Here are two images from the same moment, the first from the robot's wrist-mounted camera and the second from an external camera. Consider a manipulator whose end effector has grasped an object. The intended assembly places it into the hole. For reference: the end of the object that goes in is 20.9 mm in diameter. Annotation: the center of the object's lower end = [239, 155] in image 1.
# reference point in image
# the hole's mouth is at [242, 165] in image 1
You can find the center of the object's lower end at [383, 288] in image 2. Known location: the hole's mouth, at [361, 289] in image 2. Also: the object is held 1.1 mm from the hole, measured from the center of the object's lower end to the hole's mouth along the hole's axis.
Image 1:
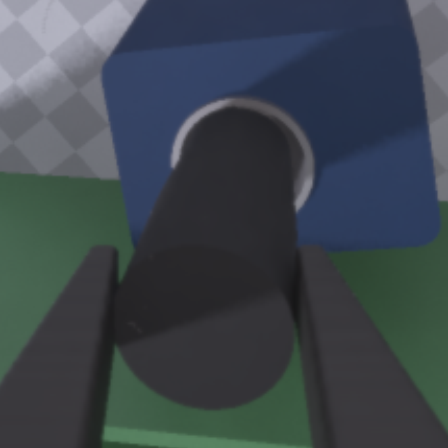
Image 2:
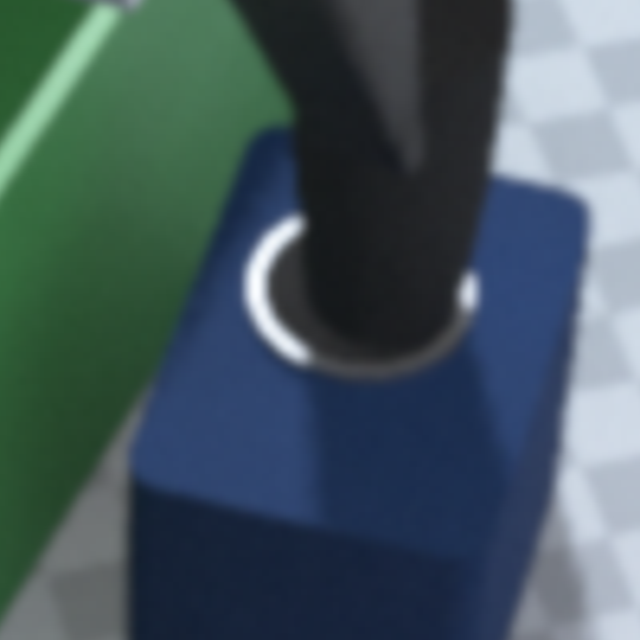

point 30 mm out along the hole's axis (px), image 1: [219, 275]
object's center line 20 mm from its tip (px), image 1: [225, 223]
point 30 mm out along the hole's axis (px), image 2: [376, 95]
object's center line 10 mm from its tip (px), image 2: [388, 225]
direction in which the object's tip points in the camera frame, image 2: [-0.07, 0.62, 0.78]
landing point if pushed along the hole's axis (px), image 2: [383, 294]
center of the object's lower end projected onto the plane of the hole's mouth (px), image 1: [240, 152]

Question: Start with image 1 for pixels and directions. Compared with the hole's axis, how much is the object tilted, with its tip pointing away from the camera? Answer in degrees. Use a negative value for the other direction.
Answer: 0

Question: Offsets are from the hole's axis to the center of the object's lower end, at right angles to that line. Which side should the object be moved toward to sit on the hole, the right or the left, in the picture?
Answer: right

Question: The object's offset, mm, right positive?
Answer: -0.7 mm

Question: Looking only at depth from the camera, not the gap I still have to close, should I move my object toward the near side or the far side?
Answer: Toward the far side.

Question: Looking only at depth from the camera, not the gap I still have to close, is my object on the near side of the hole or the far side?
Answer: It's on the near side.

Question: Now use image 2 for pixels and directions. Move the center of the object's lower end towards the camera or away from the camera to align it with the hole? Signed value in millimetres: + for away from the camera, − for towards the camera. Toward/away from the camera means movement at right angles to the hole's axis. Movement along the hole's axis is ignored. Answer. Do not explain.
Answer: 0.6

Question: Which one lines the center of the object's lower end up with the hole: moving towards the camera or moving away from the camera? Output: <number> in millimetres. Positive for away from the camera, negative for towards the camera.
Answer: 0.6
